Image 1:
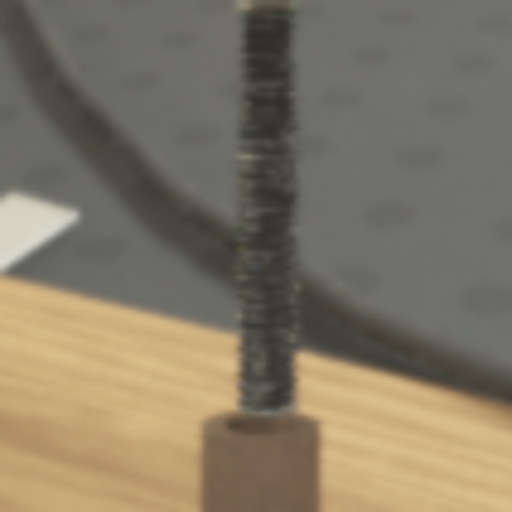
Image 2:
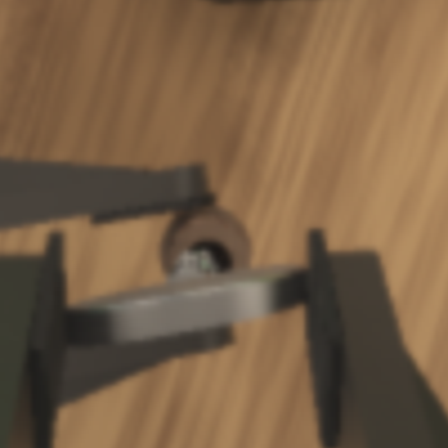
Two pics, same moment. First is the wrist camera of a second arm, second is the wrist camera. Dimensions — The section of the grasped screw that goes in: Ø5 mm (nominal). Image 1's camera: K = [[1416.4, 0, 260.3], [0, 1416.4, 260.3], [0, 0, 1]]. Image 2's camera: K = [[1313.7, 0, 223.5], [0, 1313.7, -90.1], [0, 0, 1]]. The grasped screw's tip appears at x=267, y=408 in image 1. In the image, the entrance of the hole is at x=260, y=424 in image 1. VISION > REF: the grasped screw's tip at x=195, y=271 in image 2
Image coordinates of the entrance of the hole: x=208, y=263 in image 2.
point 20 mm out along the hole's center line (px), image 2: x=212, y=275
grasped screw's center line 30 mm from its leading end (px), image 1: x=267, y=11
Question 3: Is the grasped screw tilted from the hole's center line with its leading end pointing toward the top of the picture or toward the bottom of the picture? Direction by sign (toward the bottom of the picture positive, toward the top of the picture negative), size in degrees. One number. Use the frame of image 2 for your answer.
0
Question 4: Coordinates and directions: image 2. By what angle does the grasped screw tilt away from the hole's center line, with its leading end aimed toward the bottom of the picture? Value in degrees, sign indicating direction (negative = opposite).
0
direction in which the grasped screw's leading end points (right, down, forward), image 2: [0.00, 0.20, 0.98]
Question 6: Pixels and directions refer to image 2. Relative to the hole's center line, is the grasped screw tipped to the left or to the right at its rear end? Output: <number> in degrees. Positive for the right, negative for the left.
-2
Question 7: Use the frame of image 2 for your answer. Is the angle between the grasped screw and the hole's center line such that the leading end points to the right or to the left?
right
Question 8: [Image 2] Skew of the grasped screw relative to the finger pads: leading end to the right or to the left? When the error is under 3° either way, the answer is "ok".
ok
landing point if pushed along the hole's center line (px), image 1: x=267, y=430
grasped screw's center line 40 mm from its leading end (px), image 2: x=185, y=306
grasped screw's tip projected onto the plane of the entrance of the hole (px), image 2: x=195, y=270
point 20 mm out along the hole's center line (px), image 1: x=260, y=168
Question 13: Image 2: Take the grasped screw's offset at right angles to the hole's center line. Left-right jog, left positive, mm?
-1.5 mm
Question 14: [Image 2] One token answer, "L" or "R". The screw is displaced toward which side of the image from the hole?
L
